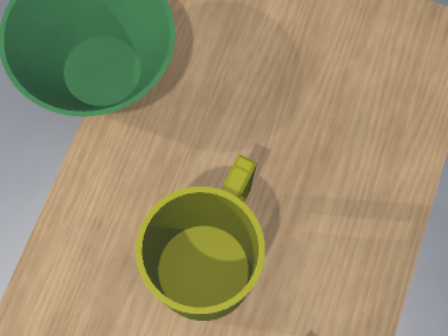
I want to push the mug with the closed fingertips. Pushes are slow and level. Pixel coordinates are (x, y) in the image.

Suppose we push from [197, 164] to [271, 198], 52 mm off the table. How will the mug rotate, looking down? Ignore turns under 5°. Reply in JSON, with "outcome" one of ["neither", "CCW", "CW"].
{"outcome": "CW"}
